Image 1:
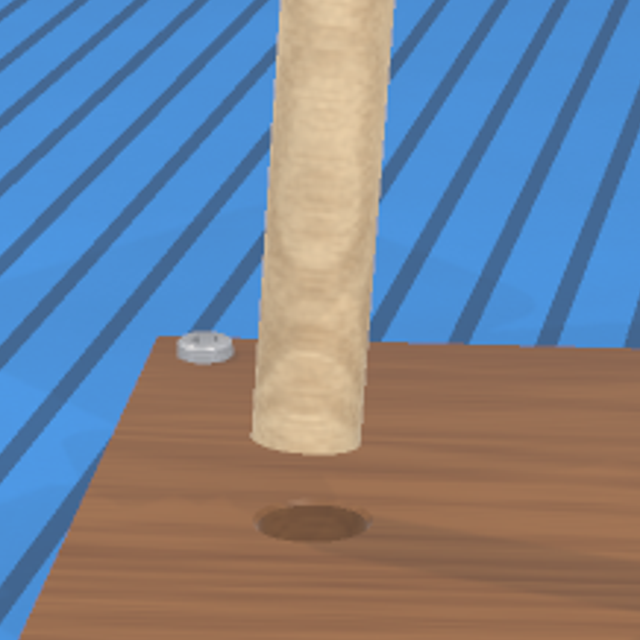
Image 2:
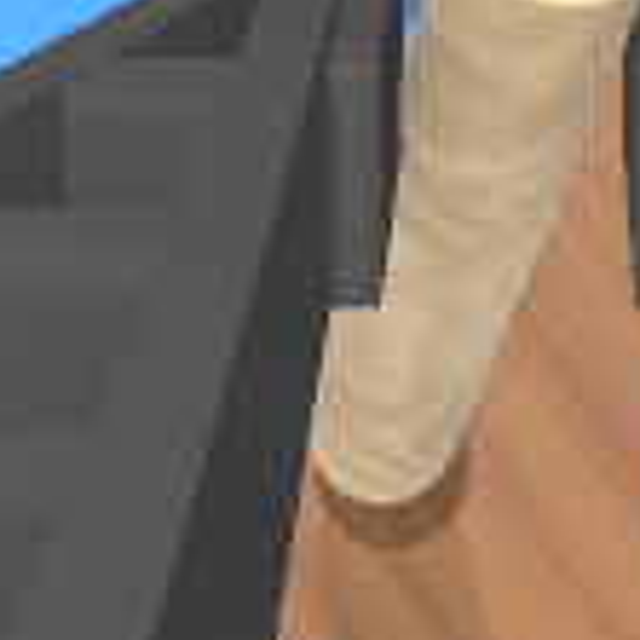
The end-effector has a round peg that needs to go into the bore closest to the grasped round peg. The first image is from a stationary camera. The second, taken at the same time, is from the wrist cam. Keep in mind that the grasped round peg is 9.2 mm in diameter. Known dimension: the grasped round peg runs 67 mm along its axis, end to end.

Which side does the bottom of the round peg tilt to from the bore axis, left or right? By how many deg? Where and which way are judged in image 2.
7 degrees left
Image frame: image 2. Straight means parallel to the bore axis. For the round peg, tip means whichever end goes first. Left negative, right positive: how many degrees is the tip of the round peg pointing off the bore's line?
-7°
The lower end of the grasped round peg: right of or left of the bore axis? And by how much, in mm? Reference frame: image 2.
0.7 mm left
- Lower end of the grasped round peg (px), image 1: [305, 439]
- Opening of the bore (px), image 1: [312, 520]
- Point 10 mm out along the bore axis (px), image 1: [311, 409]
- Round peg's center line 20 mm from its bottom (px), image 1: [322, 205]
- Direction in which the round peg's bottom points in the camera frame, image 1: [-0.08, 0.95, 0.31]
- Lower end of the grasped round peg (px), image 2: [381, 427]
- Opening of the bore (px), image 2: [393, 465]
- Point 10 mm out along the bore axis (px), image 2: [393, 415]
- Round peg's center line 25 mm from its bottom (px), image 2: [433, 279]
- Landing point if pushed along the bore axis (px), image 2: [382, 465]
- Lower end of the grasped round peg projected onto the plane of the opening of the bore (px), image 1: [306, 522]
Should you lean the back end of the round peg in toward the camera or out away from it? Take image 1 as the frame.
toward
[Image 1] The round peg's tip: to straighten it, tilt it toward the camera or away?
Away, by 5°.
